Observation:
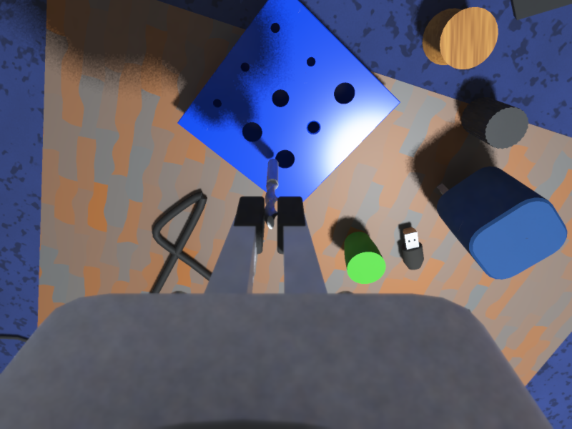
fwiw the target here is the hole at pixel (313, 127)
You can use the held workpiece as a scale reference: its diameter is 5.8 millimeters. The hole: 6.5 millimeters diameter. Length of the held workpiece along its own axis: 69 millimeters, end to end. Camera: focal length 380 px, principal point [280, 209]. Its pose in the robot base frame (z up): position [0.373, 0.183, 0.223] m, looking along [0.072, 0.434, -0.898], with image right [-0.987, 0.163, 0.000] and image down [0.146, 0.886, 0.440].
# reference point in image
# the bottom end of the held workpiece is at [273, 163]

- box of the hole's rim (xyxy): [307, 121, 319, 133]
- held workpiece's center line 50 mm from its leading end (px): [271, 202]
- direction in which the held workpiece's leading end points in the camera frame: [0.00, -0.44, 0.90]

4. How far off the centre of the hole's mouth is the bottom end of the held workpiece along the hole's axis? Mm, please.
Hard to tell from nearly end-on: about 0 to 17 mm. A side view would settle it.
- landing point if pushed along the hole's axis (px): [273, 158]

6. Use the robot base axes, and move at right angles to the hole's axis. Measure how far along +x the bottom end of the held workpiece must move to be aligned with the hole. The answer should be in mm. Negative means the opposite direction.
-24.5

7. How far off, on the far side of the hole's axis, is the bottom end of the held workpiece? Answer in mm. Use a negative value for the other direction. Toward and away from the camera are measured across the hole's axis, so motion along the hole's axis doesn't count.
15.0

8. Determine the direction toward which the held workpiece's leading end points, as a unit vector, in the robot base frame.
[0.00, 0.00, -1.00]

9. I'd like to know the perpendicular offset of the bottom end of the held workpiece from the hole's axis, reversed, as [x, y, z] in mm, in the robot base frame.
[-24.5, -13.9, 0.0]

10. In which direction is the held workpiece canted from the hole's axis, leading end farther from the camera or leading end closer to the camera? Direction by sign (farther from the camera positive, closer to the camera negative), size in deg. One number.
0

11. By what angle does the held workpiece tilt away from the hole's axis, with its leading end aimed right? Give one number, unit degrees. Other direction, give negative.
0

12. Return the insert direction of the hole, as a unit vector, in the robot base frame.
[0.00, 0.00, -1.00]
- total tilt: 0°
